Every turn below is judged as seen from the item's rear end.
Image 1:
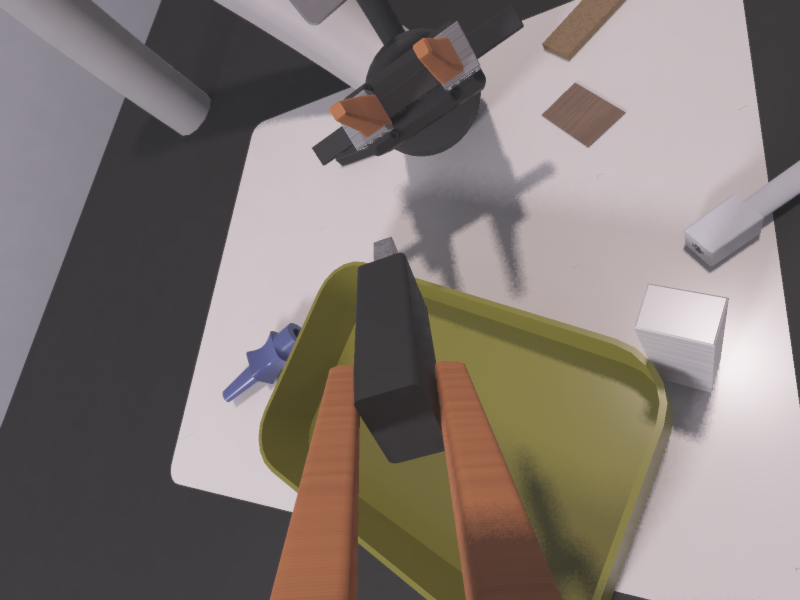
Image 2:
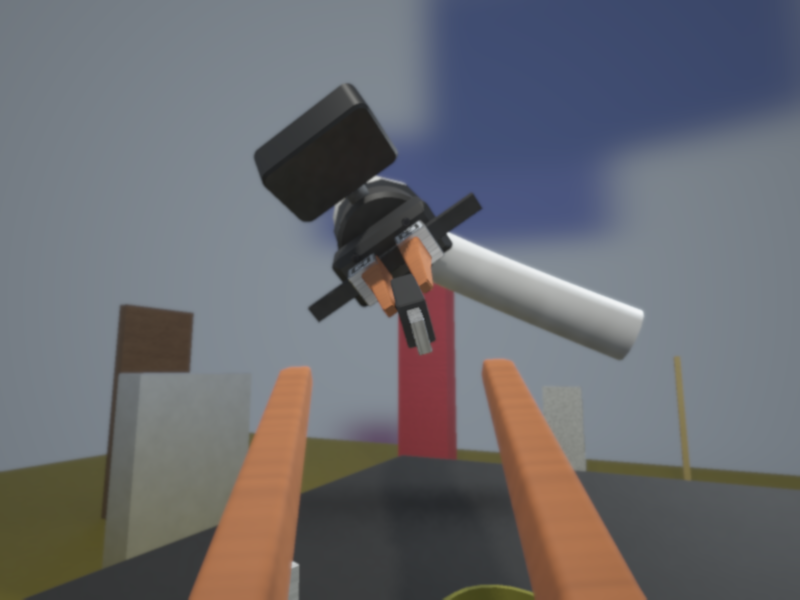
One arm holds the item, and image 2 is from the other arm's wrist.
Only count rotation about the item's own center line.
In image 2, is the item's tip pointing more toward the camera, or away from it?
Toward
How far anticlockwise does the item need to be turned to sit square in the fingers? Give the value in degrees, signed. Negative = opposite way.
-19
